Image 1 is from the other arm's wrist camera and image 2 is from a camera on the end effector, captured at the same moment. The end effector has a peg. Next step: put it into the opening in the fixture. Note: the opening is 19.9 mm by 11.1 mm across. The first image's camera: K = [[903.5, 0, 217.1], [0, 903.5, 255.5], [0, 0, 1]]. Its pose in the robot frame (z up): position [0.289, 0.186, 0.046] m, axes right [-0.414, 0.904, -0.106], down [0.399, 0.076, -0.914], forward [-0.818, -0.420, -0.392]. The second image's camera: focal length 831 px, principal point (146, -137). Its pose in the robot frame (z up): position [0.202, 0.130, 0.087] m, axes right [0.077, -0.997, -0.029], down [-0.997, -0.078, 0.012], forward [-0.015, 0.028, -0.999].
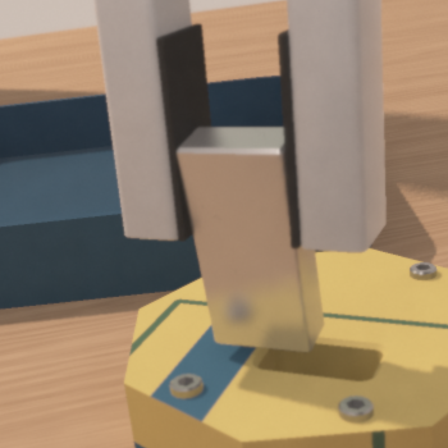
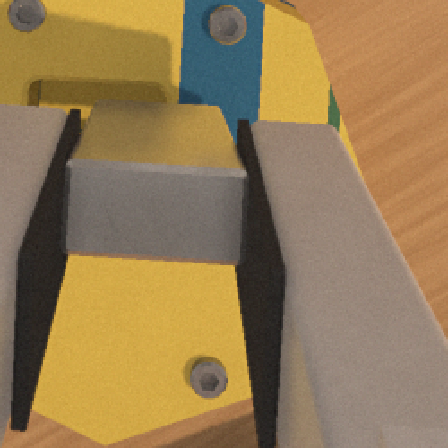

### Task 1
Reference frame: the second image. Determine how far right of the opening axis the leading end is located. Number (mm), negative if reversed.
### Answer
8.8

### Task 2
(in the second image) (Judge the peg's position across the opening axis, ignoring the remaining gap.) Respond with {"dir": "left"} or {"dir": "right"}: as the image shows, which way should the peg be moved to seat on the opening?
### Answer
{"dir": "left"}

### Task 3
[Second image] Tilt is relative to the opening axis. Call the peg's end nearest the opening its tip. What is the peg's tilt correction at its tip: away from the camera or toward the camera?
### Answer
The tip needs 8° toward the camera.

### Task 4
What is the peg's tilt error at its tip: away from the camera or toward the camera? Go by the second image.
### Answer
The tip is off by 8° away from the camera.
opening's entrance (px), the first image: (320, 356)
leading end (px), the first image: (269, 334)
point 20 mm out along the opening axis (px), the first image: (312, 248)
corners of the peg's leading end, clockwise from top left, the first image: (234, 318), (321, 326), (308, 352), (218, 343)
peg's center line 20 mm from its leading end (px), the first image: (253, 235)
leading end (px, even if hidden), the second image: (156, 134)
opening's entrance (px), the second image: (94, 122)
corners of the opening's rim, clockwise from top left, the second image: (27, 80), (166, 88), (162, 165), (23, 157)
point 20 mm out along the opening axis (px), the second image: (79, 177)
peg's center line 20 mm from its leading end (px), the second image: (155, 169)
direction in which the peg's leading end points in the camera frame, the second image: [0.02, 0.12, 0.99]
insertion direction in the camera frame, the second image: [0.03, -0.01, 1.00]
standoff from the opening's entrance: 3.1 mm
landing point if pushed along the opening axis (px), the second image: (156, 126)
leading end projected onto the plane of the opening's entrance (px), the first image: (271, 350)
